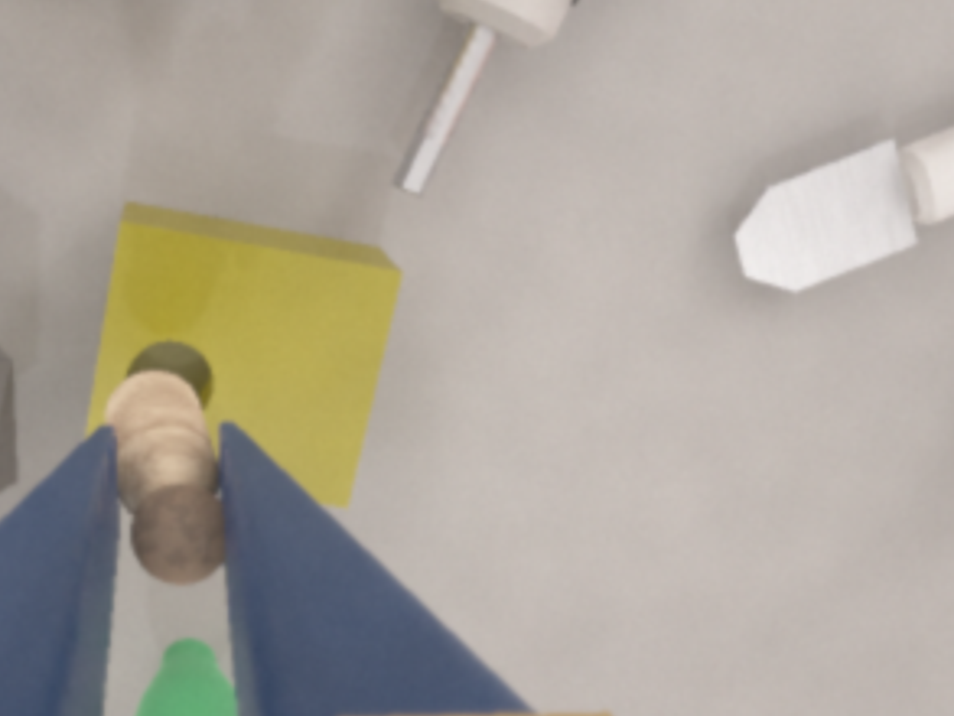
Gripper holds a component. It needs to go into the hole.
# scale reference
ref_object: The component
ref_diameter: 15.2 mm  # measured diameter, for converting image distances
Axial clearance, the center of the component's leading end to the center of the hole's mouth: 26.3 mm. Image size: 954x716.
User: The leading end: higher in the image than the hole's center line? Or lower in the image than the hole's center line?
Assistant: Higher
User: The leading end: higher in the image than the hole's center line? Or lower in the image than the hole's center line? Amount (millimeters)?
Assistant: Higher, 1.8 mm
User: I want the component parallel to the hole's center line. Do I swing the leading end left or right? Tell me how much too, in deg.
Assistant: Right, 6 degrees
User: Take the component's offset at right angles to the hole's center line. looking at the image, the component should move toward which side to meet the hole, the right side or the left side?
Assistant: the right side
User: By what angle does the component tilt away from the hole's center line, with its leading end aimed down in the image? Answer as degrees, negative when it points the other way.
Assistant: -7
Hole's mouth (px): [169, 384]
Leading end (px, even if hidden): [152, 414]
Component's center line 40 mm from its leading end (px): [180, 528]
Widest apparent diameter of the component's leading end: 88 px
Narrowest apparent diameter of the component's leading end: 81 px
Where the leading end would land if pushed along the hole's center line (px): [154, 374]
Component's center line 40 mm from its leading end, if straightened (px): [148, 497]
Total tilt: 9 degrees
